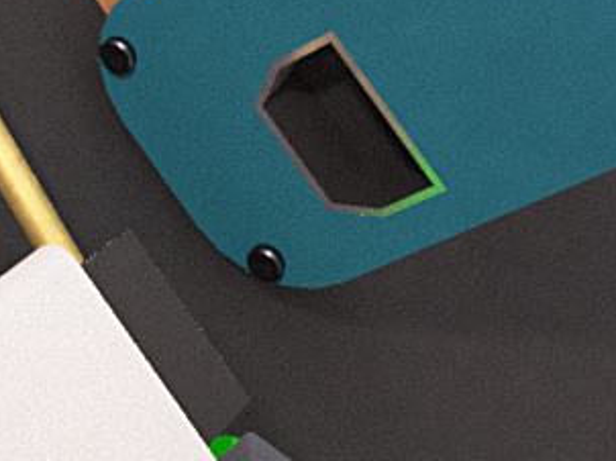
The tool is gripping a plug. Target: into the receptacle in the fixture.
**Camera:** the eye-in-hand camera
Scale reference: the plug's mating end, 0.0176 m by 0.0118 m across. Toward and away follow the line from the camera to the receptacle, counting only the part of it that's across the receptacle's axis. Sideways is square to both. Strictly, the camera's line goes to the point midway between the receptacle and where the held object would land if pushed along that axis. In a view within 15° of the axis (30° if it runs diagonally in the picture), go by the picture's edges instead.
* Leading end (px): x=152, y=337
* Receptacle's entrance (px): x=339, y=134
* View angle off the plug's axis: 48.0 deg
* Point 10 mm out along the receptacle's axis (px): x=302, y=185
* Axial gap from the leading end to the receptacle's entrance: 35.9 mm
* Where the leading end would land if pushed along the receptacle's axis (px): x=306, y=130
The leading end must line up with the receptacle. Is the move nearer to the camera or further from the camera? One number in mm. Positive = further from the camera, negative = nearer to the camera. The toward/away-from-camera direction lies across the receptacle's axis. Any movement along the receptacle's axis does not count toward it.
-2.3
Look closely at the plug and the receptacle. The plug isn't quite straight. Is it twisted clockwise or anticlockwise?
anticlockwise
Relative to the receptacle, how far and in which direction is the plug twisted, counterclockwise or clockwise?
It's twisted 7.3° counterclockwise.
